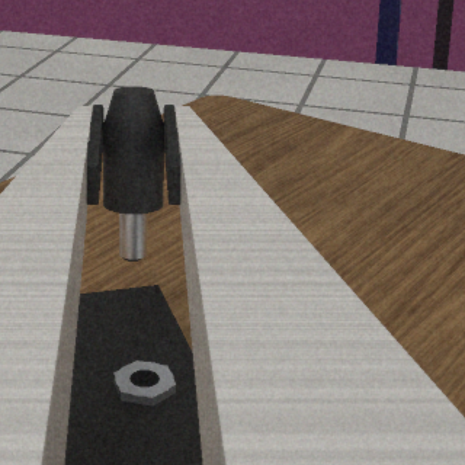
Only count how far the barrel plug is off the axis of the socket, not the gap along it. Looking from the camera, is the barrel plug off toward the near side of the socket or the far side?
Far side
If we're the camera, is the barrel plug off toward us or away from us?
away from us
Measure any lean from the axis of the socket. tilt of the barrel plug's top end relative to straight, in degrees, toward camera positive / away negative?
-6.3°
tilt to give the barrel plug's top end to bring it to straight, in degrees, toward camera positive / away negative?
+6.3°
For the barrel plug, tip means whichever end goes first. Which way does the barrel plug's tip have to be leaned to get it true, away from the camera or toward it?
Away
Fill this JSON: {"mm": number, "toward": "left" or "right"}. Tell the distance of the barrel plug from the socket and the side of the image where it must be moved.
{"mm": 2, "toward": "right"}
